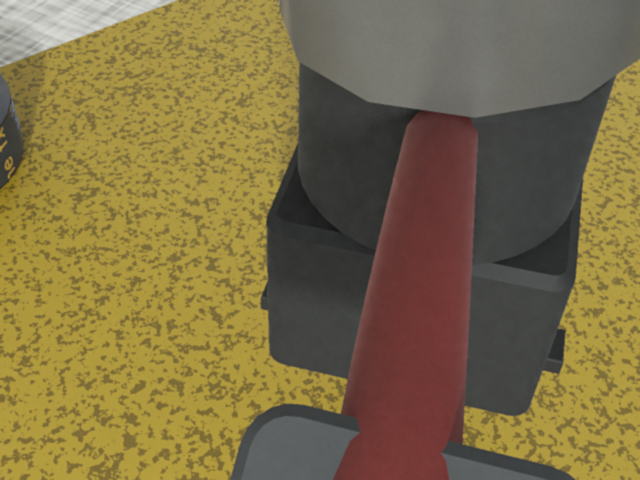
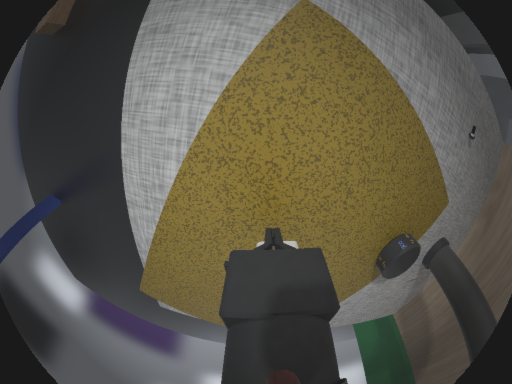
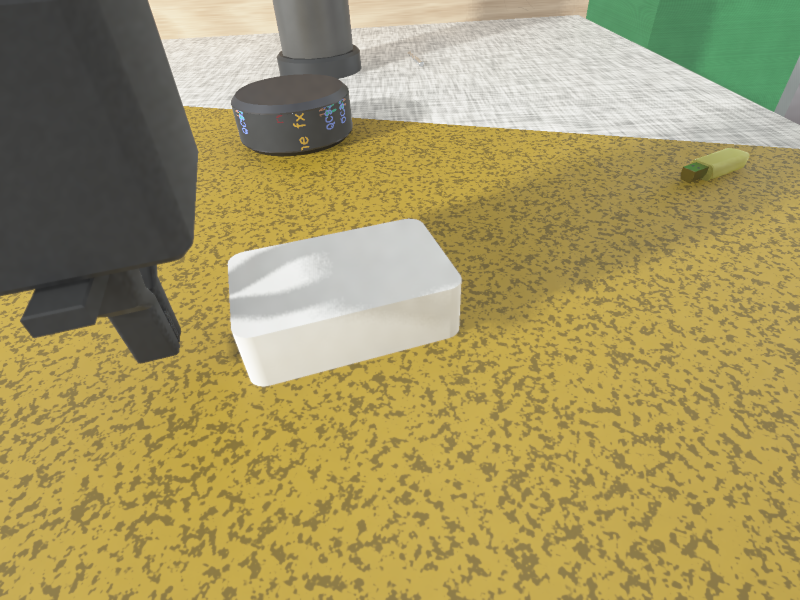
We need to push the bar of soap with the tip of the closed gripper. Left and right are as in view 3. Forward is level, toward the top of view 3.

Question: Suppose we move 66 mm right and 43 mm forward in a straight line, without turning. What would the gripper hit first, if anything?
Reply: The bar of soap
